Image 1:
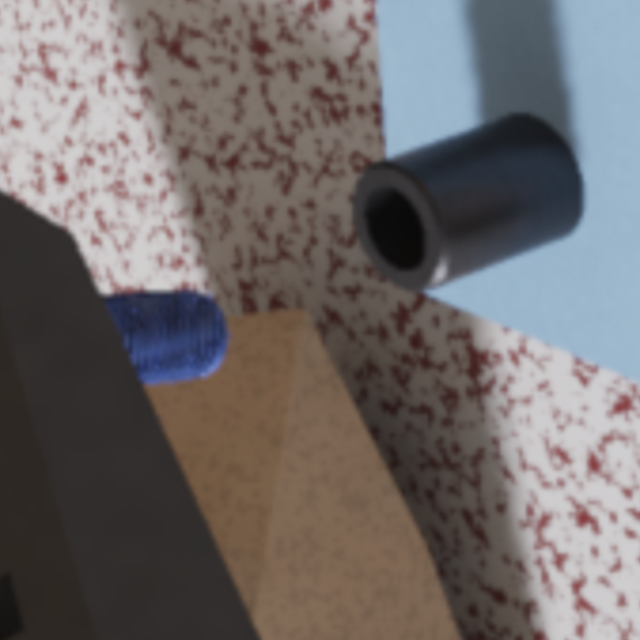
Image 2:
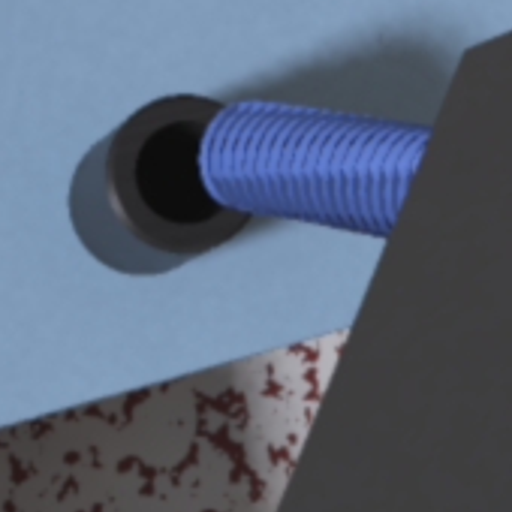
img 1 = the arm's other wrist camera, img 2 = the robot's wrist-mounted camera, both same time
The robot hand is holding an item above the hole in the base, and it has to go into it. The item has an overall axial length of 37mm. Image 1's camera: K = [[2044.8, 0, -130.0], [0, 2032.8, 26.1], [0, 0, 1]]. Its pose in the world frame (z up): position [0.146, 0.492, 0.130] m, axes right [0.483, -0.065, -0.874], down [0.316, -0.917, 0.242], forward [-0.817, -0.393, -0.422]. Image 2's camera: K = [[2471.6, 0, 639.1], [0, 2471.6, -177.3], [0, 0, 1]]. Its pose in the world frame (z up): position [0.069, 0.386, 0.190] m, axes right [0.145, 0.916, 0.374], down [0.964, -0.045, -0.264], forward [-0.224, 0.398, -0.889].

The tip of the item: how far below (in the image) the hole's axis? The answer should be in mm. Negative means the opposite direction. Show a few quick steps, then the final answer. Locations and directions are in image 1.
Tip at [191, 333], hole at [395, 228]
Gap along the axis ≈ 18.7 mm
Pushed straight in, it lands at [409, 251]
Its miss has a component of 26.1 px down in the image
Scale that way ≈ 14.52 px/mm
Offset = 26.1 / 14.52 = 1.8 mm
Final answer: 1.8
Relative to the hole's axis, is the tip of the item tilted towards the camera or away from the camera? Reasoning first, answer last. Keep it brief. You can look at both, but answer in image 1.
If it were straight, the item would be seen about 59° from end-on
It's seen about 32° from end-on
Its tail end leans 59 - 32 = 27° towards the camera, so its tip points away from the camera
Final answer: Away
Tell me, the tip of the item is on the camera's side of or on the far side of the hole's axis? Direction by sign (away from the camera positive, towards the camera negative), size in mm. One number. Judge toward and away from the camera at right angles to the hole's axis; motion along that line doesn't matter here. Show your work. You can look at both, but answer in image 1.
Image 1: tip at [191, 333], hole at [395, 228]
Image 2: tip at [242, 153], hole at [186, 172]
Let g be the gap along the axis, d the offset away from image 1's camera, and s the offset downward in image 1
s ≈ 1.8 mm
In image 1 it looks 14.7 mm out along the axis: 0.8 g + 0.6 d = 14.7
In image 2 it looks 0.8 mm across the axis (down is positive): -0.98 d + 0.18 s = 0.8
Solving: g = 18.7 mm, d = -0.5 mm
Final answer: -0.5
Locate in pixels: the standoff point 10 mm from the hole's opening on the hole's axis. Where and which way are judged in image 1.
[282, 270]
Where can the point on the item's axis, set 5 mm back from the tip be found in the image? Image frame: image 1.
[149, 336]
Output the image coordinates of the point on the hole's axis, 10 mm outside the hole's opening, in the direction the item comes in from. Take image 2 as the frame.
[224, 148]
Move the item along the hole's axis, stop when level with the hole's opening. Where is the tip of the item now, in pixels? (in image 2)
[170, 198]
